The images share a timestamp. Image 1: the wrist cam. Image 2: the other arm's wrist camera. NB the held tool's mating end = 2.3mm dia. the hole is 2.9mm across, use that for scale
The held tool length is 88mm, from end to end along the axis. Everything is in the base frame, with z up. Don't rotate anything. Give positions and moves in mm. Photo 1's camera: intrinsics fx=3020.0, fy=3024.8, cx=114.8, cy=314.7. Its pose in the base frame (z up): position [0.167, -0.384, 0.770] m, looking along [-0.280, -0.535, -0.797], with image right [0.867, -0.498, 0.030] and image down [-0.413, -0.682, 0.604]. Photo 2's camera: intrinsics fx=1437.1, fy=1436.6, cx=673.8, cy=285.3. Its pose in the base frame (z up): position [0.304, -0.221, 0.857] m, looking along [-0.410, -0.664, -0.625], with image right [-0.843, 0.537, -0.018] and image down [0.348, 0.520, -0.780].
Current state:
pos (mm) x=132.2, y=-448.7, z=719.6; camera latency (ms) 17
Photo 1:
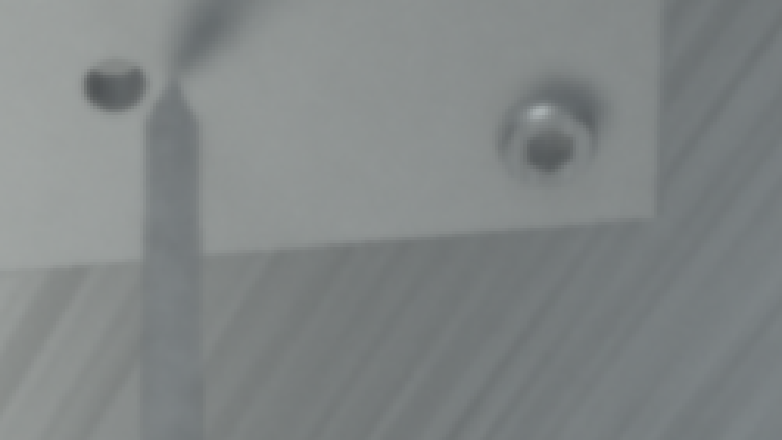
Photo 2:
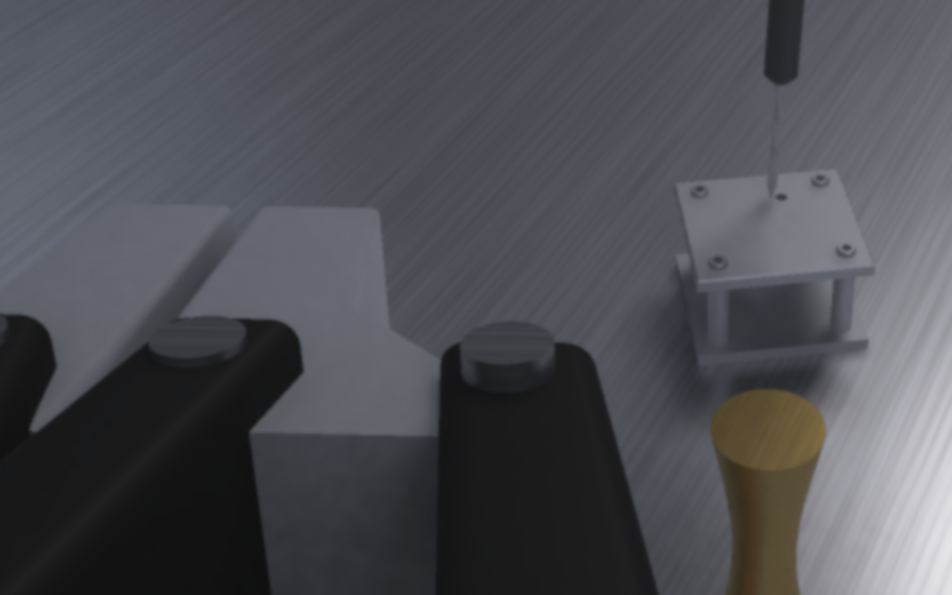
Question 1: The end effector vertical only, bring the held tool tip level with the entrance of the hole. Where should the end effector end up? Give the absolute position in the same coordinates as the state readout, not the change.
x=132.2, y=-448.7, z=719.4
